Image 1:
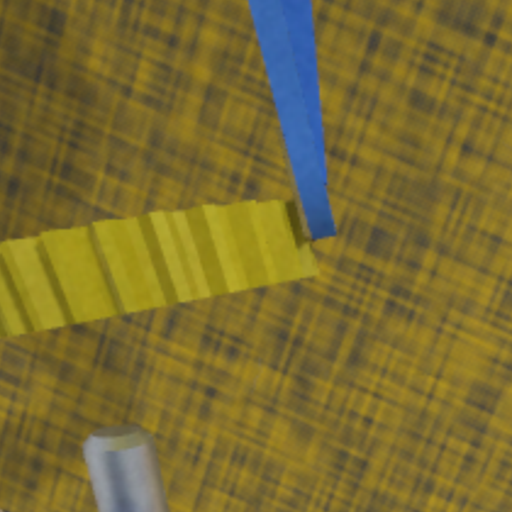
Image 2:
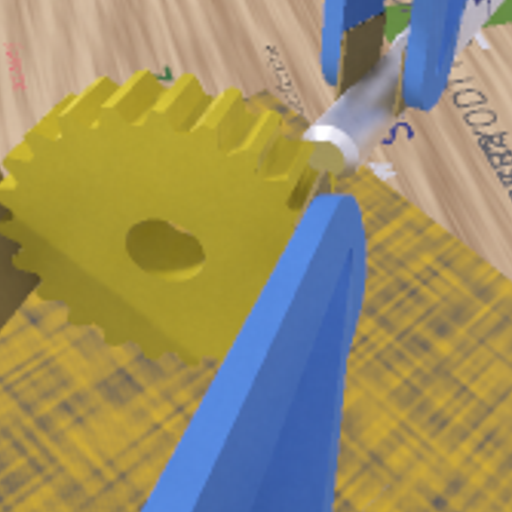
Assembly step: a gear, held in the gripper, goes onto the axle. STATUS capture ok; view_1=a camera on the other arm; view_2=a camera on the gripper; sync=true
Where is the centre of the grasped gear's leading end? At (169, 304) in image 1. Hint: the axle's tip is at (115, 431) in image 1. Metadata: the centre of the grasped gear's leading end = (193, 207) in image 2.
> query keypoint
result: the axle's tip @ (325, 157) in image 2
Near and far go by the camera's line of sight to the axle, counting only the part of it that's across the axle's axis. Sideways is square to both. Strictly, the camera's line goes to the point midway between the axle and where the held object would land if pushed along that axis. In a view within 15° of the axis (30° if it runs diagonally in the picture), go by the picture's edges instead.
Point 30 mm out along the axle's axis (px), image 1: (75, 258)
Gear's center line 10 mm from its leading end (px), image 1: (147, 243)
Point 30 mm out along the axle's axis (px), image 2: (244, 244)
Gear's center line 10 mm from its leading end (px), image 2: (170, 243)
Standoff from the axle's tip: 22.5 mm
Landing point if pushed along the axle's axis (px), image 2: (259, 147)
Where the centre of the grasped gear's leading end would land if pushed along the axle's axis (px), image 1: (192, 428)
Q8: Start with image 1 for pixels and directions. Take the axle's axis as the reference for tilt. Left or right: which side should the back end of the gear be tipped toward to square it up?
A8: Right
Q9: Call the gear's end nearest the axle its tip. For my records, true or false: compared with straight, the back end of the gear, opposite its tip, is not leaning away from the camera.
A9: False
